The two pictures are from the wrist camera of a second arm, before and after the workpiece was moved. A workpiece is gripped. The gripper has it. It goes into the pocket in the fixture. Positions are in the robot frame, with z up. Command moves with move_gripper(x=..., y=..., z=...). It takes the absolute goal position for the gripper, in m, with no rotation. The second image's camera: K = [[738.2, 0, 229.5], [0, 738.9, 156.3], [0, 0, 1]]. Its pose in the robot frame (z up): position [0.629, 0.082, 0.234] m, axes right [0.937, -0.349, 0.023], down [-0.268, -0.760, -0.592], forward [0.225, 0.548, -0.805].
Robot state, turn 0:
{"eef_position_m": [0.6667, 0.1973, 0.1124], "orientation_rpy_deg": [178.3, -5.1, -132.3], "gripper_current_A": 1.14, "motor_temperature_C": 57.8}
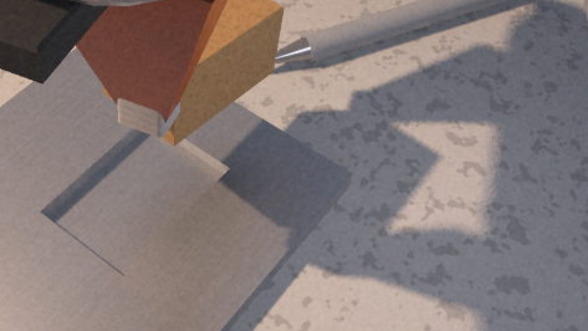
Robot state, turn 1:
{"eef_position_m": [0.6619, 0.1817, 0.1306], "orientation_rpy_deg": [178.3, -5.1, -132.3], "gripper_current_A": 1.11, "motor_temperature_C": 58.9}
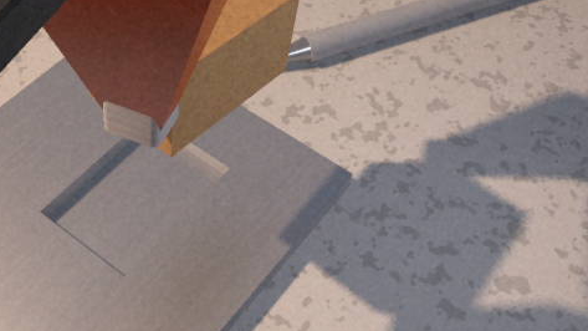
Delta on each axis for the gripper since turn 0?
[-0.0048, -0.0156, 0.0182]
